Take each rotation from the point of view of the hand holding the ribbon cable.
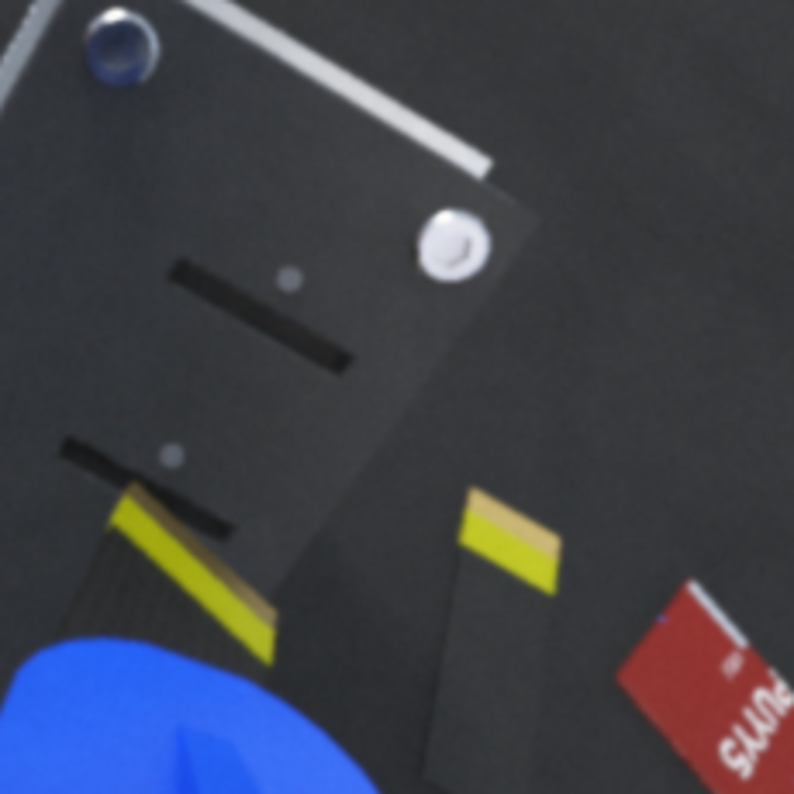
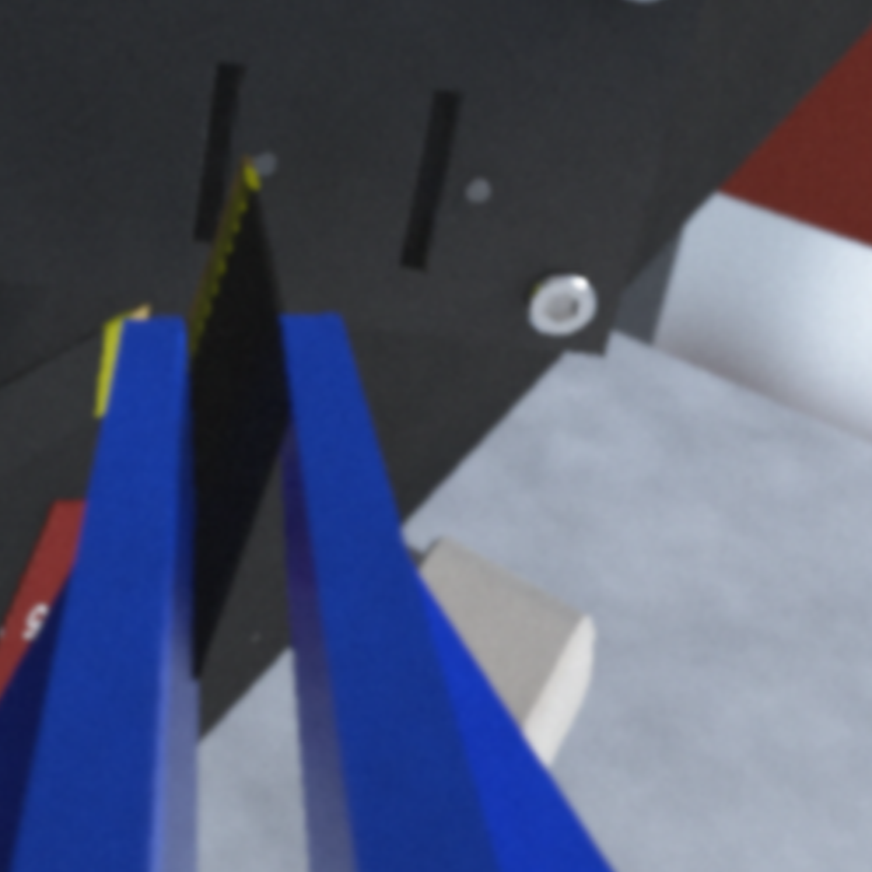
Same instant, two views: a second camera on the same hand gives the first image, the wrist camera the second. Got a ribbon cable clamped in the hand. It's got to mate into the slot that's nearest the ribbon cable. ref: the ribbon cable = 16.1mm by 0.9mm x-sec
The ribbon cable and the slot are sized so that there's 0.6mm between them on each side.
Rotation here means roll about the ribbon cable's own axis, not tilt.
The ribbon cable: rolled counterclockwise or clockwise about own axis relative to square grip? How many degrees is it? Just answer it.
clockwise, 20°
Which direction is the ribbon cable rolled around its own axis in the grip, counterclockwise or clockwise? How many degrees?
clockwise, 20°
